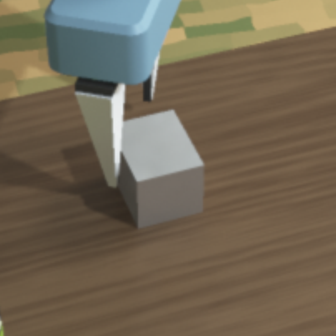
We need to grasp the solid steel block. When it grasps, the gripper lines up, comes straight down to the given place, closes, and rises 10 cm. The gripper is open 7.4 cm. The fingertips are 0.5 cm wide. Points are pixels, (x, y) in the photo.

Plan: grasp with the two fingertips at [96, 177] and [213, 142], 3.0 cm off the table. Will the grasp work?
Yes.
